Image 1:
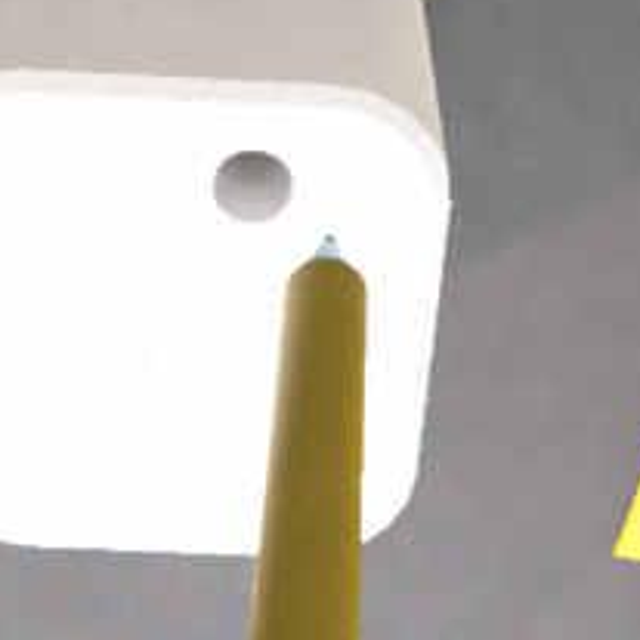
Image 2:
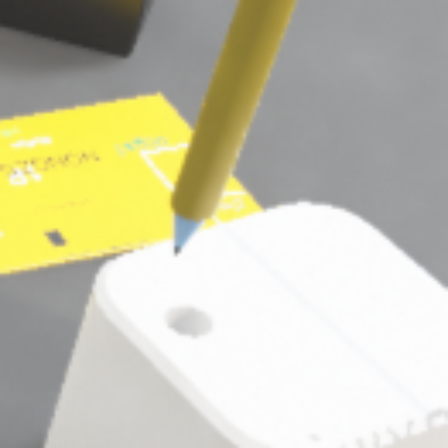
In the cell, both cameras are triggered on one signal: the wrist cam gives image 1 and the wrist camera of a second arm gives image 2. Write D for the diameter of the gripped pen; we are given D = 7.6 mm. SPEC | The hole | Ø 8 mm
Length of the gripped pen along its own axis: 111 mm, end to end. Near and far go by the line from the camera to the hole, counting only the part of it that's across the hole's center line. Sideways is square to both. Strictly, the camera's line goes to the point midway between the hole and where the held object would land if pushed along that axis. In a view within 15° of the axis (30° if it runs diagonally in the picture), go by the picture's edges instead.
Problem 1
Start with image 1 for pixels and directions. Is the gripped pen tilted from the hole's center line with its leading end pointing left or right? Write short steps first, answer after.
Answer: Leading end at (329, 237)
50 mm back along its center line: (309, 556)
If it were straight, that would be at (346, 582)
The difference has a component of 37.3 px left
At about 13.74 px/mm, that's 37.3 / 13.74 = 2.7 mm
Its tail end leans asin(2.7 / 50) = 3° that way, so its leading end points right
Answer: Right
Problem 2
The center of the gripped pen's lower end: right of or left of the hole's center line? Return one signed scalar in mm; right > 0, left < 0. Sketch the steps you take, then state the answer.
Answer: Leading end at (329, 237), hole at (252, 187)
Gap along the axis ≈ 8.4 mm
Pushed straight in, it lands at (327, 193)
Its miss has a component of 74.4 px right
Scale that way ≈ 10.4 px/mm
Offset = 74.4 / 10.4 = 7.2 mm
Answer: 7.2
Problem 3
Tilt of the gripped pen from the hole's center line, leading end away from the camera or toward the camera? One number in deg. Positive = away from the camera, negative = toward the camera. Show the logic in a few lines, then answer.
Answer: If it were straight, the gripped pen would be seen about 30° from end-on
It's seen about 28° from end-on
Its tail end leans 30 - 28 = 2° toward the camera, so its leading end points away from the camera
Answer: 2
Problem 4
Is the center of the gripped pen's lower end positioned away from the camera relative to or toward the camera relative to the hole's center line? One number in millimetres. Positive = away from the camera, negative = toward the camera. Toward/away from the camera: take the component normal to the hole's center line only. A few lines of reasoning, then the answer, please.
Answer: Image 1: leading end at (329, 237), hole at (252, 187)
Image 2: leading end at (175, 254), hole at (188, 320)
Let g be the gap along the axis, d the offset away from image 1's camera, and s the offset to the right in image 1
s ≈ 7.2 mm
In image 1 it looks 4.5 mm out along the axis: 0.48 g + 0.88 d - 0.03 s = 4.5
In image 2 it looks 9.5 mm out along the axis: 0.78 g + 0.51 d + 0.36 s = 9.5
Solving: g = 8.3 mm, d = 0.8 mm
Answer: 0.8
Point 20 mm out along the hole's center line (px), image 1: (251, 297)
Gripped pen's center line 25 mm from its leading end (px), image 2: (217, 137)
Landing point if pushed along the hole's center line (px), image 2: (162, 293)
